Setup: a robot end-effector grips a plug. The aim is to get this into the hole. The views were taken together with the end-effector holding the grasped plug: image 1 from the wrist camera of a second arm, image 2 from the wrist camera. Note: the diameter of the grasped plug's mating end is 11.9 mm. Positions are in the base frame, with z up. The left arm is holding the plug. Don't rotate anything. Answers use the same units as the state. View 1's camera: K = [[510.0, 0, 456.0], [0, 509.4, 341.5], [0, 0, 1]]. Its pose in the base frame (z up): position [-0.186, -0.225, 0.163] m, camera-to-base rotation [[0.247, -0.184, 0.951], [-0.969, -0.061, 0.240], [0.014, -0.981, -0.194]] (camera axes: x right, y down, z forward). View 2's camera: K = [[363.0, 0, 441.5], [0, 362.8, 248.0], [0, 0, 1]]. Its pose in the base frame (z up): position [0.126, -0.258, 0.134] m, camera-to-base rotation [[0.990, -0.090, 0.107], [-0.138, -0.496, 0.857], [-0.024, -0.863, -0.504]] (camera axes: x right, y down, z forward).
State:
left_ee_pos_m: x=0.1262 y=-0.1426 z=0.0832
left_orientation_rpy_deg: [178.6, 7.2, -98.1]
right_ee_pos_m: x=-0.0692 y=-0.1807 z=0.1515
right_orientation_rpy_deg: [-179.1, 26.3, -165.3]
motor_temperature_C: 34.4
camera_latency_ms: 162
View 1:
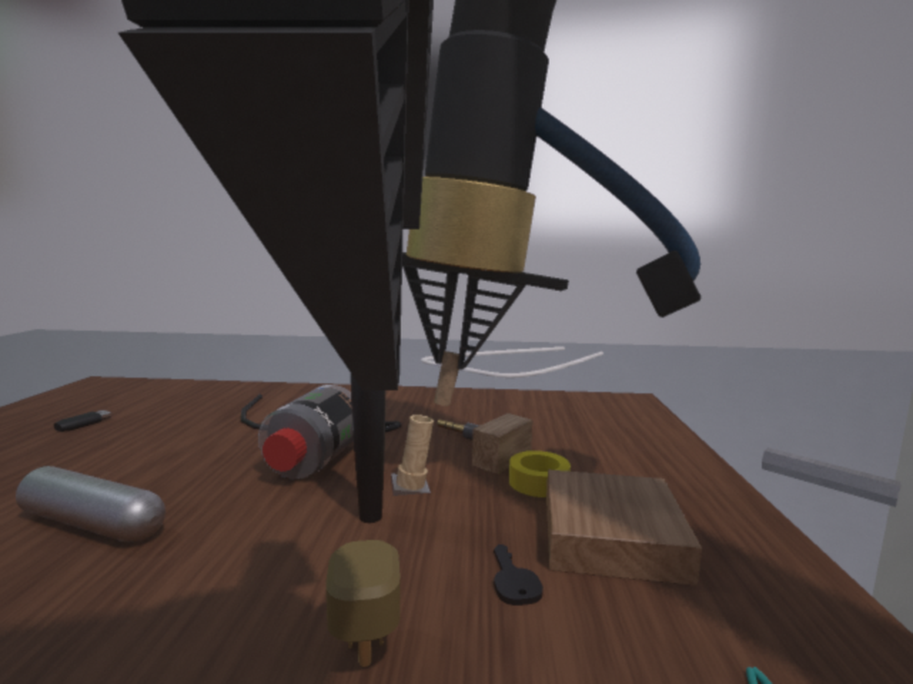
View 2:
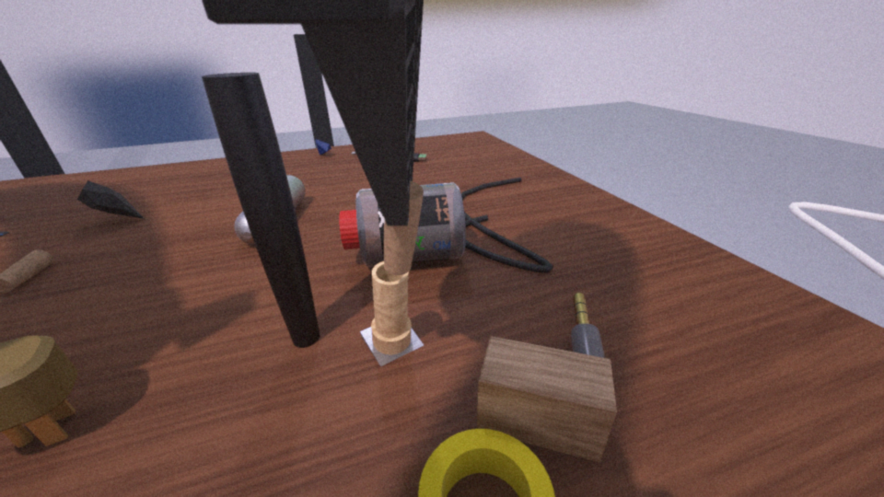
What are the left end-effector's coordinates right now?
x=0.1262 y=-0.1426 z=0.0832

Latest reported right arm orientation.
[-179.1, 26.3, -165.3]

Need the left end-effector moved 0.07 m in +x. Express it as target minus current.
x=0.0700 y=0.0000 z=0.0000
